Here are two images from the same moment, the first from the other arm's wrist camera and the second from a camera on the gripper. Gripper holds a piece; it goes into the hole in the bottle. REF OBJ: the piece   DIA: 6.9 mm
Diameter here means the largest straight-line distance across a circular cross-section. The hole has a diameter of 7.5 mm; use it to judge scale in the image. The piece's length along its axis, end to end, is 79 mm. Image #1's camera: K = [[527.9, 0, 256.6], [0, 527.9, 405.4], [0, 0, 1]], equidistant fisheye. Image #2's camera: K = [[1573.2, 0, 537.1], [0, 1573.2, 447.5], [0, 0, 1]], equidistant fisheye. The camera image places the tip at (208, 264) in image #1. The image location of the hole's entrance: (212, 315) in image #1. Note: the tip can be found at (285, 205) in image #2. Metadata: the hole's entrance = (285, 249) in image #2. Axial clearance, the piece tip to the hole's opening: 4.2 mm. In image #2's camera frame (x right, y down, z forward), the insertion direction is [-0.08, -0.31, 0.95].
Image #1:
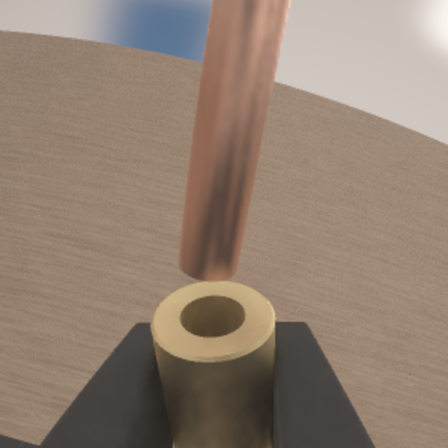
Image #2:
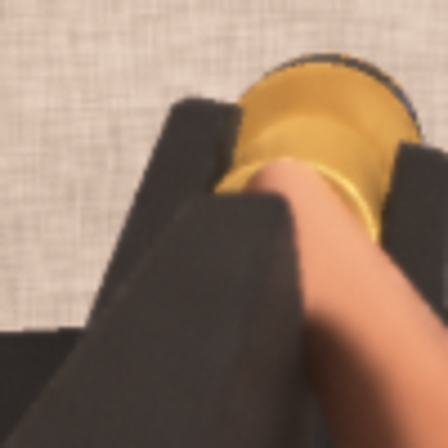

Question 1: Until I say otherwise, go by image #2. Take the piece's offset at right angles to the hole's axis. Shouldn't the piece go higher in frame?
No

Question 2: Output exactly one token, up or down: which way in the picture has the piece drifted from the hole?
up

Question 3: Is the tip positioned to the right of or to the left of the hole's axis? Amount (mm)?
0 mm

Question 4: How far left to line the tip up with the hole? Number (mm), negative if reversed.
0

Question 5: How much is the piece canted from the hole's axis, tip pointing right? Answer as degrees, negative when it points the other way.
-10.1

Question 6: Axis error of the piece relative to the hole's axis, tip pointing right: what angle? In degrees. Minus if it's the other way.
-10.1
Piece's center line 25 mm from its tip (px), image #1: (242, 48)
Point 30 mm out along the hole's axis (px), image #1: (196, 47)
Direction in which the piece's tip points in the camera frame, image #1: [-0.17, 0.66, 0.73]
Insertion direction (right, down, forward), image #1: [0.00, 0.65, 0.76]
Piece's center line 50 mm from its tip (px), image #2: (398, 394)
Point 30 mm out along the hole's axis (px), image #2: (247, 345)
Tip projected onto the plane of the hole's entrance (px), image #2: (289, 196)
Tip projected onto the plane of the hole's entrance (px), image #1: (210, 293)

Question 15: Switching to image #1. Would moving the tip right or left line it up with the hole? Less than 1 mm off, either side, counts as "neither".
neither

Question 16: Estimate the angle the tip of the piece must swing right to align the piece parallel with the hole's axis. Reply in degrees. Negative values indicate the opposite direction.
10.1
